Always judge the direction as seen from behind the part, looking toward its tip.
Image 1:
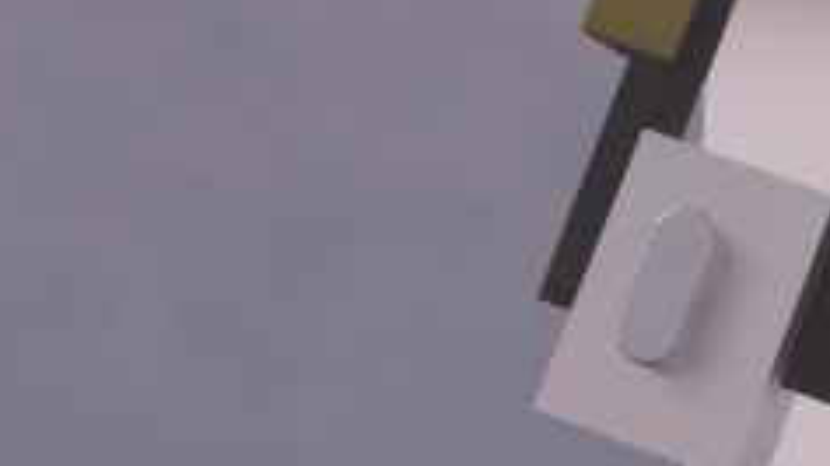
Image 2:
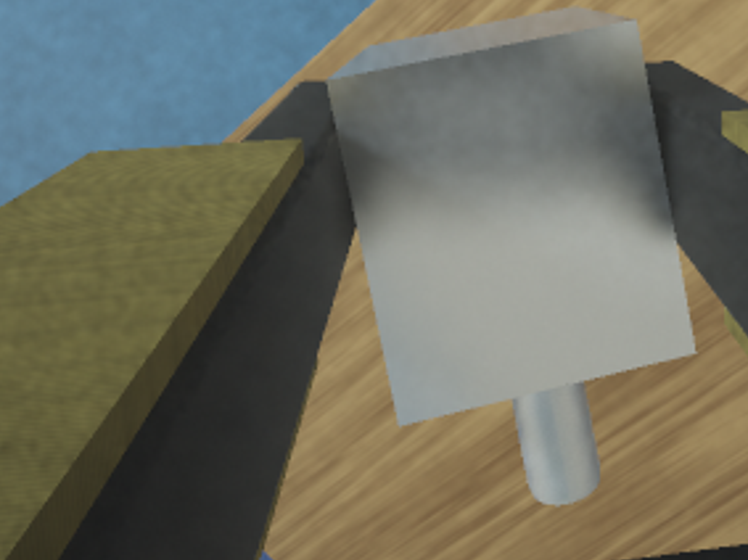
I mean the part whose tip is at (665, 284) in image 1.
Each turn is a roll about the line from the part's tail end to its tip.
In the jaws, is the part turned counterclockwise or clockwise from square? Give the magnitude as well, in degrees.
0°
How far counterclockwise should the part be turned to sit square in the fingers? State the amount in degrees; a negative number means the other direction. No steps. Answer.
0
